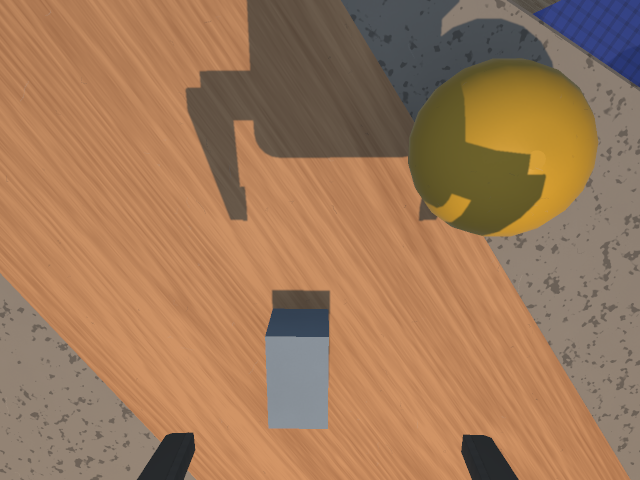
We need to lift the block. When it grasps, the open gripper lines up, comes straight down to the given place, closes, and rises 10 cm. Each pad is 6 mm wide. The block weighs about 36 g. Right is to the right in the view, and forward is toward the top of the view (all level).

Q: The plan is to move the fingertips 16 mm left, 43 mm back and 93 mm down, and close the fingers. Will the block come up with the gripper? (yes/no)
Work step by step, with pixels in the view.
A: Open fingertips: [224, 376] and [367, 377]
Their height above the table: 9 mm
Way in: clear.
The fingers overlap it by 20 mm from their tips.
Width at the pads: 28 mm
Once gripped, the pads press on it head-on.
Weight: about 36 g
Center of mass: [299, 367], 9 mm horizontally from the middle of where it's gripped
The pads can hold that.
Answer: yes
